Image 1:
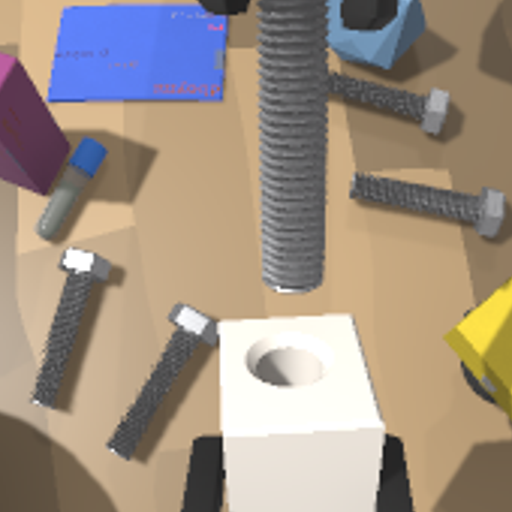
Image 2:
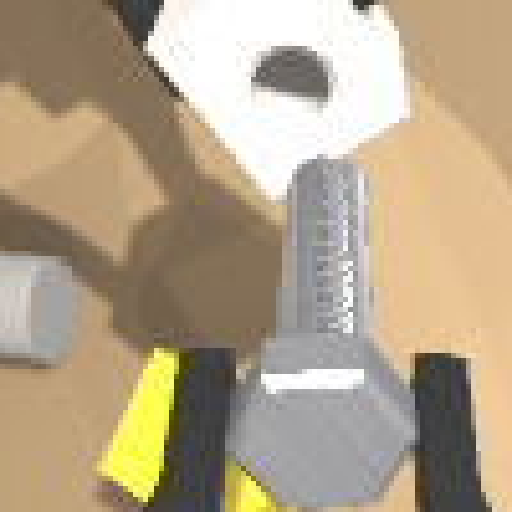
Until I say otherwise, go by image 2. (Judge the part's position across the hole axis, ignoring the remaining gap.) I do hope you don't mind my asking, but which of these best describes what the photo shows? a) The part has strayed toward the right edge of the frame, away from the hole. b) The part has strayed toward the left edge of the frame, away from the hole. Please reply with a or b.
a
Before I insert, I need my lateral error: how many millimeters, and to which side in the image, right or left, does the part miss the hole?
5 mm, right
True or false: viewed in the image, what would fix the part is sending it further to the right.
False
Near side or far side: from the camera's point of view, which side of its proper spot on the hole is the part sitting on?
Far side
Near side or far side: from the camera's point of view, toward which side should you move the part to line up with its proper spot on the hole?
Near side
